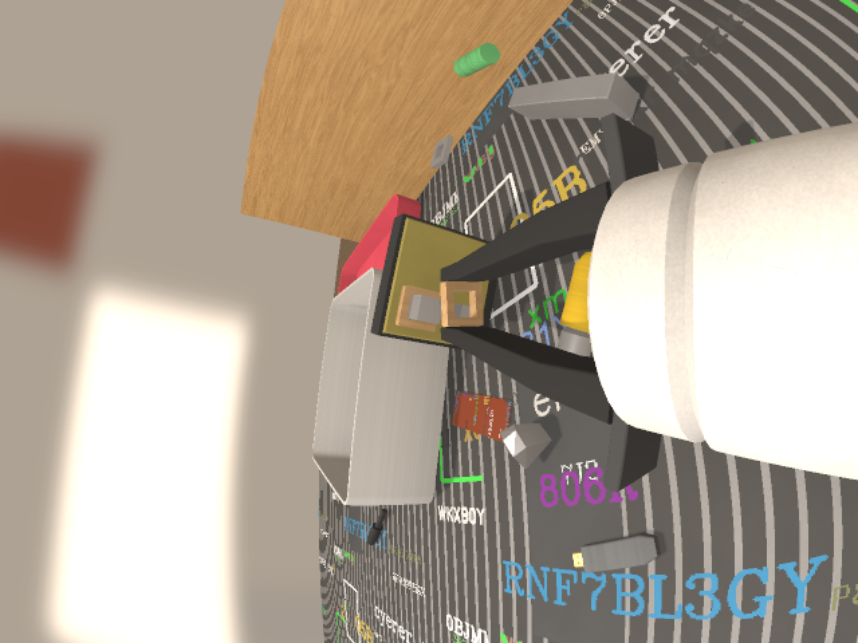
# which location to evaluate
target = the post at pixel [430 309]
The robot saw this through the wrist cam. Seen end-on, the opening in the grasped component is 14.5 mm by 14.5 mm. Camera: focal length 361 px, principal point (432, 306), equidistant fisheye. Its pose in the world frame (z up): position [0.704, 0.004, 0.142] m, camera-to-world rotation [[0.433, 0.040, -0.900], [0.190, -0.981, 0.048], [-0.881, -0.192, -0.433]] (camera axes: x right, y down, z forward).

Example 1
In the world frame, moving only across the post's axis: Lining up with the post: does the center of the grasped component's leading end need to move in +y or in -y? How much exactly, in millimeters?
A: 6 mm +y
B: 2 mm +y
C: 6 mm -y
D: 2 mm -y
C
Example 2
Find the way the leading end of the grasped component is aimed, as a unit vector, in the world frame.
[-0.99, -0.13, 0.09]
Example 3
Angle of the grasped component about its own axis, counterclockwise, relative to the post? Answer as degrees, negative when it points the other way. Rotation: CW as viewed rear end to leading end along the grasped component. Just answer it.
+11.7
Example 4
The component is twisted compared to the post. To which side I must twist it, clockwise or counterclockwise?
Clockwise
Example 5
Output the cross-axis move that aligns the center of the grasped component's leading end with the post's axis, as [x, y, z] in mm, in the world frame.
[0.0, -5.8, 12.0]
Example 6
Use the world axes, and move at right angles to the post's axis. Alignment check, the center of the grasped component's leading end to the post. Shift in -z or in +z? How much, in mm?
12 mm +z
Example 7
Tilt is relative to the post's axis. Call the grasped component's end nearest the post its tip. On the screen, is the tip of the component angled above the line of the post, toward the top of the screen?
No
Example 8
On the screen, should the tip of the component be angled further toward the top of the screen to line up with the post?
Yes
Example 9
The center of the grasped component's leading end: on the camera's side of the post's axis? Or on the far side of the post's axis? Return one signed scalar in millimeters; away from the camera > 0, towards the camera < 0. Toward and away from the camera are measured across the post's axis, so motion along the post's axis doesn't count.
+13
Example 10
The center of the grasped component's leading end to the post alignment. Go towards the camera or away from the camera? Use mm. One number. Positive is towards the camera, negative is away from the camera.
+13
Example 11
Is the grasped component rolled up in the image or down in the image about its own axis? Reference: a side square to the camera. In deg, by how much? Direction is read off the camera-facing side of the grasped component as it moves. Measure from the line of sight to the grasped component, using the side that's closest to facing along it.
5.7° up
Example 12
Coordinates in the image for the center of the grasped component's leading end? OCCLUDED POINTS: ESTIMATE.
(459, 304)
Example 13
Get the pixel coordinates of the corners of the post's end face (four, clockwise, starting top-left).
(421, 294), (443, 300), (439, 324), (416, 320)
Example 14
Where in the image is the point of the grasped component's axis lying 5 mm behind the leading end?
(464, 303)
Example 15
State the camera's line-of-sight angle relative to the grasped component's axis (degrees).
36.7
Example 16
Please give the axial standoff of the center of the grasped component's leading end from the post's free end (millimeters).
9
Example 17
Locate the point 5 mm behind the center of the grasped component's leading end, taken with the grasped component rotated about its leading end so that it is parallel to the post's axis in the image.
(463, 304)
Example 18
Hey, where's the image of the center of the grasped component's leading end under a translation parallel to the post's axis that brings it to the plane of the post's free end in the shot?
(451, 304)
